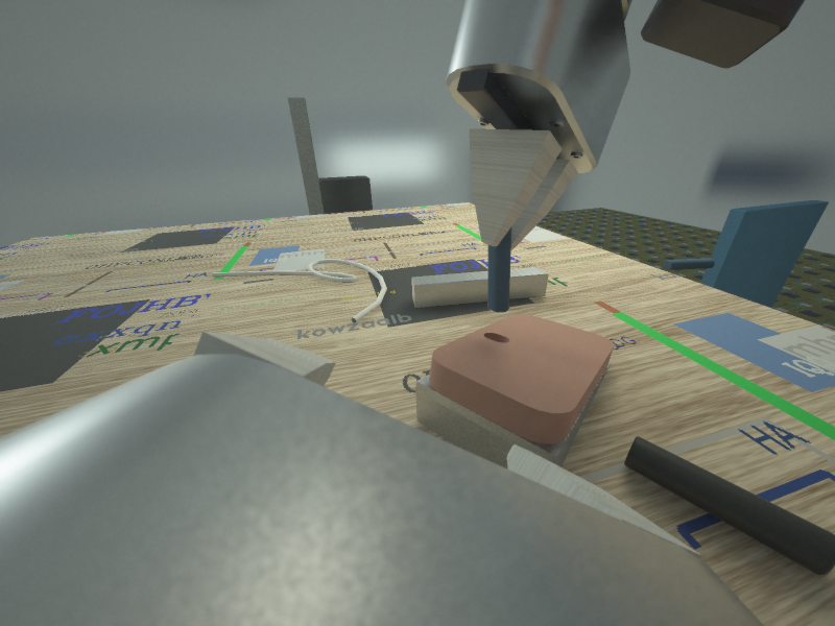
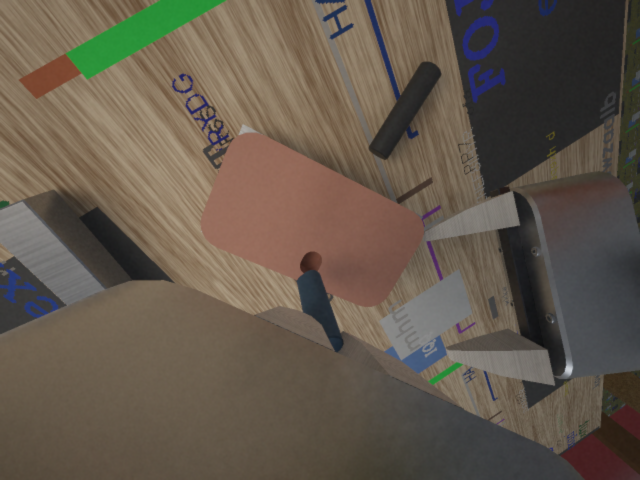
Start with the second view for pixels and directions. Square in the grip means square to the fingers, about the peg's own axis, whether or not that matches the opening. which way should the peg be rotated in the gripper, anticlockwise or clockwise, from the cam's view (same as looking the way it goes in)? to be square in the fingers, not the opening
anticlockwise
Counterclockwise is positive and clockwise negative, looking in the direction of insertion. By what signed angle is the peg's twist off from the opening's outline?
-29°
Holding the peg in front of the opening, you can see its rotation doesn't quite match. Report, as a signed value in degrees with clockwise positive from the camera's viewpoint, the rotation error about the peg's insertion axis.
+29 degrees
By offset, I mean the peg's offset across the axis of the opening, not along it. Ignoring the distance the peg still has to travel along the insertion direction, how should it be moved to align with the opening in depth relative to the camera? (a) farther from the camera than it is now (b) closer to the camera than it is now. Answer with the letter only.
b
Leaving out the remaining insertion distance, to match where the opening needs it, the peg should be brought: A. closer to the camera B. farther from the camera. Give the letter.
A
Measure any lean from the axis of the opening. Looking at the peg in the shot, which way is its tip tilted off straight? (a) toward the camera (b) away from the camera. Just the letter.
a
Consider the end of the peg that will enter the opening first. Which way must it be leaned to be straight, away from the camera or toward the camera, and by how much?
Away from the camera, 10°
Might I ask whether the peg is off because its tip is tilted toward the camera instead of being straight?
Yes
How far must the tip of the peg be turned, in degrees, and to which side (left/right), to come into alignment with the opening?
5 degrees, right
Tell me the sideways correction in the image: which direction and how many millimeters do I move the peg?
Right, 2 mm
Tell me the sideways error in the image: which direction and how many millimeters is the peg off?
Left, 2 mm
